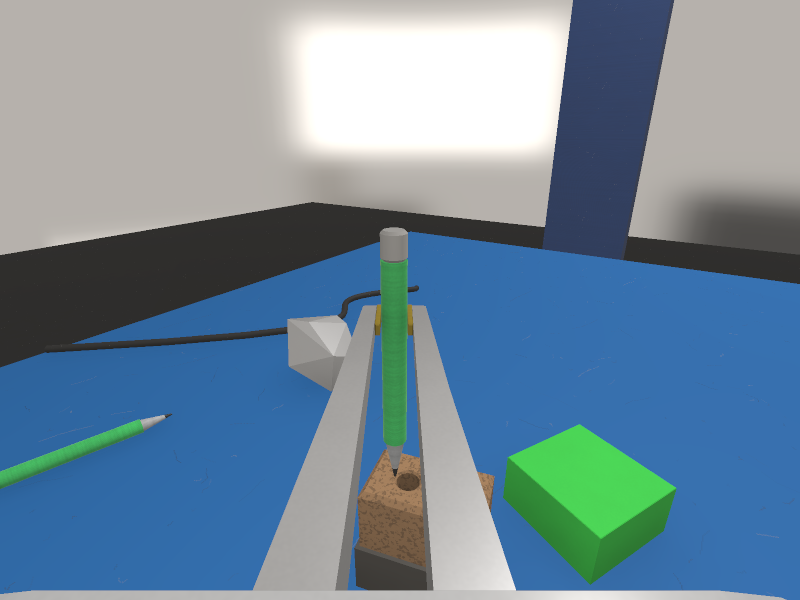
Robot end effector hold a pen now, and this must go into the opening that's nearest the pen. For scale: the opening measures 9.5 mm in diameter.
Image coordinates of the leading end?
(395, 475)
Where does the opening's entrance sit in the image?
(408, 480)
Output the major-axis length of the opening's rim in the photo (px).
23
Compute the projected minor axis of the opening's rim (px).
18
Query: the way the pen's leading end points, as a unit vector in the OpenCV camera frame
[0.00, 0.93, 0.36]
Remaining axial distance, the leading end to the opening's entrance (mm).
1.6 mm
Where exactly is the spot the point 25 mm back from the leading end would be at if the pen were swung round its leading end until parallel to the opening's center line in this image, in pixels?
(394, 424)
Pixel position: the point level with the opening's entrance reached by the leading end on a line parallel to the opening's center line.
(395, 478)
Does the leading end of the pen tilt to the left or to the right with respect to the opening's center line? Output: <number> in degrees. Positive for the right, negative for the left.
0
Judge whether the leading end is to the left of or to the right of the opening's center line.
Left
